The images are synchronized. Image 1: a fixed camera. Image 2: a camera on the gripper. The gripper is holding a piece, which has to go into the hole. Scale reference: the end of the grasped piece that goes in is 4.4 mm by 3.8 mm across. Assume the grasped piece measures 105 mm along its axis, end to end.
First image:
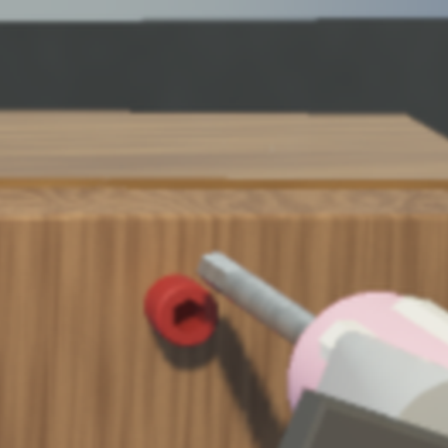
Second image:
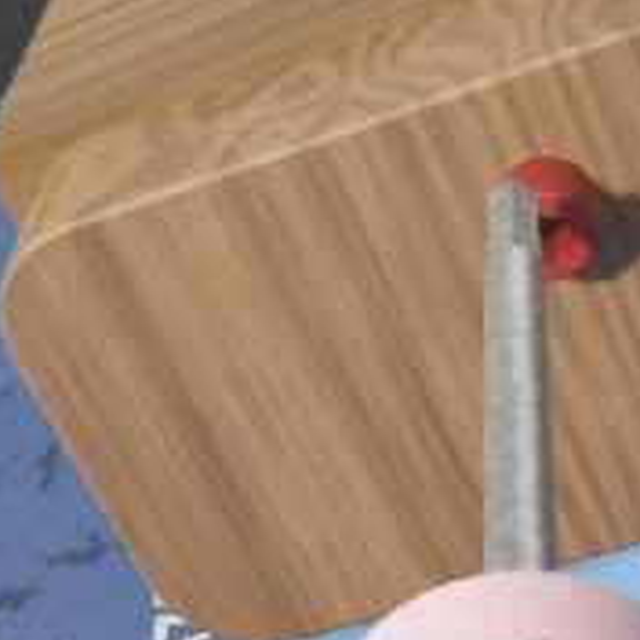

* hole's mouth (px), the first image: (188, 316)
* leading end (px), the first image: (212, 268)
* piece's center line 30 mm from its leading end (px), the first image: (293, 323)
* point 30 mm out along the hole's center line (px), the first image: (259, 370)
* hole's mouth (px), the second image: (545, 239)
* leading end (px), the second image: (512, 202)
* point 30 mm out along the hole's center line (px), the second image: (540, 460)
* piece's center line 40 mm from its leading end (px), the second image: (520, 527)
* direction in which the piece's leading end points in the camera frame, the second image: [0.01, -0.56, 0.83]
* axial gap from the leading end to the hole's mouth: 7.8 mm
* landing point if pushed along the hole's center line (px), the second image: (514, 153)
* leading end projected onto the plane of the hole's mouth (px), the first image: (194, 255)

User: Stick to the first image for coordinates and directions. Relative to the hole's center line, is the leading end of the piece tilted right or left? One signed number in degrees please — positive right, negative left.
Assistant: -2

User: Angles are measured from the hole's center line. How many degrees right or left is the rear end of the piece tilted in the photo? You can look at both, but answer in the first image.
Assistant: 2° right.

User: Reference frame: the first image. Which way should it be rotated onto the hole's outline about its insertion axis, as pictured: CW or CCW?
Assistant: CCW

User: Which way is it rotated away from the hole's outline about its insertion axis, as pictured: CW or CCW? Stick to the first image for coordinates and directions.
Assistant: CW

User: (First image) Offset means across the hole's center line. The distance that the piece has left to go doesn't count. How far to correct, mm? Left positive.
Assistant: 1.4 mm

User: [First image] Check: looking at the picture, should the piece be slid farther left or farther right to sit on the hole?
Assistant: Farther left

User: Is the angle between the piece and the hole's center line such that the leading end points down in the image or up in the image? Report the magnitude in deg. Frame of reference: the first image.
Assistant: up, 1°

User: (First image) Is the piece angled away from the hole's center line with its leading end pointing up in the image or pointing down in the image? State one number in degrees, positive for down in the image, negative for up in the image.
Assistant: -1

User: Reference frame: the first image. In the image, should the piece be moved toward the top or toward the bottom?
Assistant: Bottom
